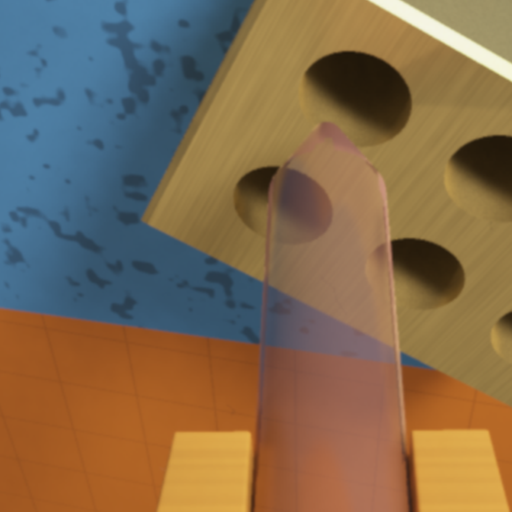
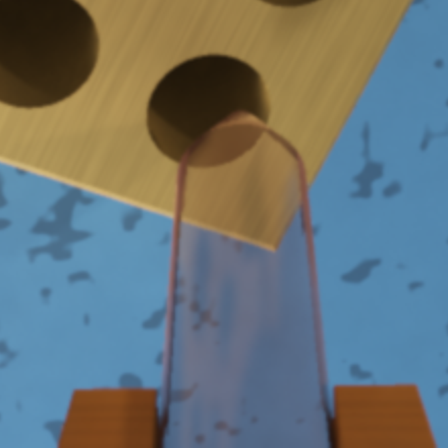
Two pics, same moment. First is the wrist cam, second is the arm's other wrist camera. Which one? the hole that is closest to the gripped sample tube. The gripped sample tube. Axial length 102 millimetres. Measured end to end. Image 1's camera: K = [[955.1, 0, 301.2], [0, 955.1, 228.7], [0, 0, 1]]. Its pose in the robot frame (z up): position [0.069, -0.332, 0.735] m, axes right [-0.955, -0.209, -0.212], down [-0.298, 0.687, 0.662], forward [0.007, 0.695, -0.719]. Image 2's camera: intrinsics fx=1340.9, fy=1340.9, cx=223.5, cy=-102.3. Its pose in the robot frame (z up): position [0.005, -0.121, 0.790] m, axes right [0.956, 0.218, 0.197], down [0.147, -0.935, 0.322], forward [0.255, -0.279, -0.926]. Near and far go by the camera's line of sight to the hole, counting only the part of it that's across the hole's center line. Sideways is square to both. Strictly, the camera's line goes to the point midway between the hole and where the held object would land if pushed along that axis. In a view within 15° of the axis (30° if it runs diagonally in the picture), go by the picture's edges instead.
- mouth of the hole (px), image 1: (354, 100)
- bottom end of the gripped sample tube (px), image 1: (326, 132)
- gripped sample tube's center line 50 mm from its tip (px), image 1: (329, 332)
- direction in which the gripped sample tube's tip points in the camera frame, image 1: [0.01, -0.68, 0.74]
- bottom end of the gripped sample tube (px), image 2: (240, 124)
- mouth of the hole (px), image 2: (208, 111)
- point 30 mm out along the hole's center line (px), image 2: (245, 202)
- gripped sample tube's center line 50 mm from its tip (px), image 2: (243, 306)
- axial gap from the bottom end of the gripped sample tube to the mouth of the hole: 8.8 mm
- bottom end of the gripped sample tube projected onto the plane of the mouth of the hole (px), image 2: (230, 100)
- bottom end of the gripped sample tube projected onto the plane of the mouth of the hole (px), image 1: (335, 106)

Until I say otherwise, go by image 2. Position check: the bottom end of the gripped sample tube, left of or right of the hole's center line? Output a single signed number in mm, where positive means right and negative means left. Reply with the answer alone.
4.2

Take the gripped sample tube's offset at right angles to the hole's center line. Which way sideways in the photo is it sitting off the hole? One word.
right

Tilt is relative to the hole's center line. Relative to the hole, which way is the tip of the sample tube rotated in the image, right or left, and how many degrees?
Right, 11 degrees

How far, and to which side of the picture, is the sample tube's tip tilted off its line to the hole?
11° to the right

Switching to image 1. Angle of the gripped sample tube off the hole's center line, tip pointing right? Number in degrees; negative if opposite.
-11

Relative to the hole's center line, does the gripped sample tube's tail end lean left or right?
right
